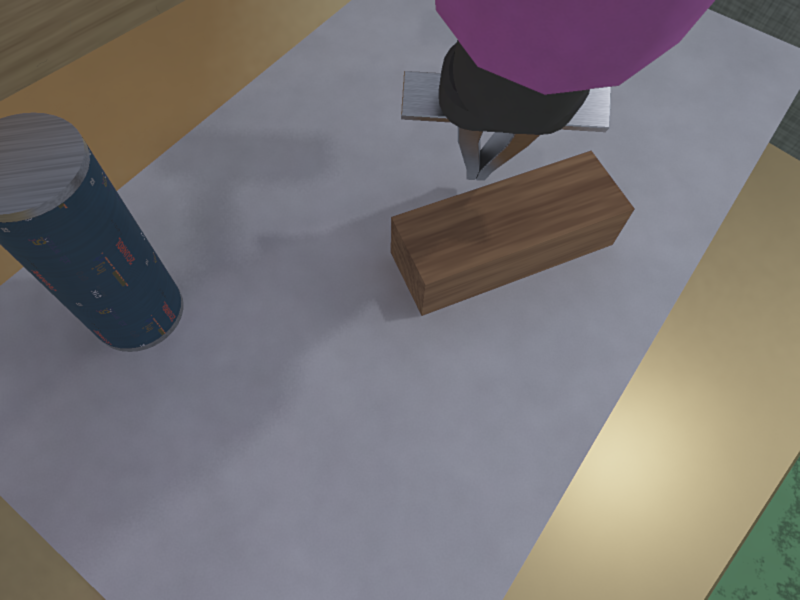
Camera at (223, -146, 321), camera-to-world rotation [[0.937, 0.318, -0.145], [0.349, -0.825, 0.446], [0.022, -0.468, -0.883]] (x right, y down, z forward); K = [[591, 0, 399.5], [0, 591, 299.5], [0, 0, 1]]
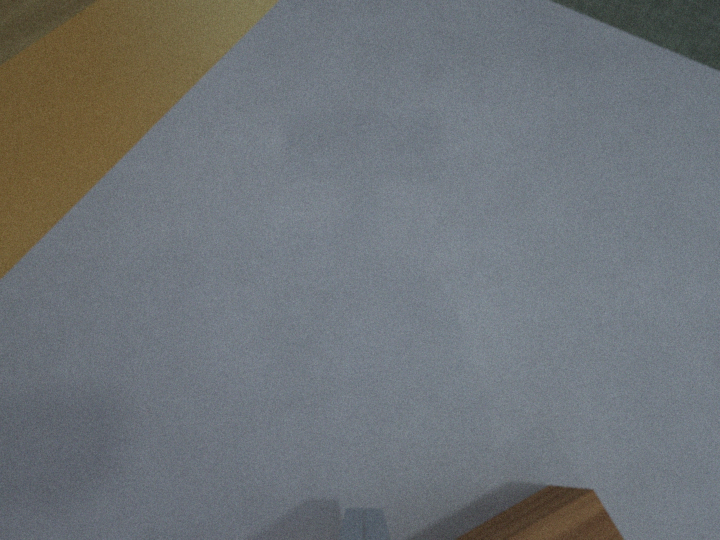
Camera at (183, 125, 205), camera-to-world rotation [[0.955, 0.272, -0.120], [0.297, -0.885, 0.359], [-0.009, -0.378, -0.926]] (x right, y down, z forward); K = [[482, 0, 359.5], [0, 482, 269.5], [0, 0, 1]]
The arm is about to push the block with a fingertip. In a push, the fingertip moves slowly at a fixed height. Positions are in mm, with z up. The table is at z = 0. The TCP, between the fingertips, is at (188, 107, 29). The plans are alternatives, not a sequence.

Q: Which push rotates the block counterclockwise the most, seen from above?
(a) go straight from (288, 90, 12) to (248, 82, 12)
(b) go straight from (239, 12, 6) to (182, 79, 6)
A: (a)

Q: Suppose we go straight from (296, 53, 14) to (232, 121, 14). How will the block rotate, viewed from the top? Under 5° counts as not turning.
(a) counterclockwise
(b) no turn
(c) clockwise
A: a
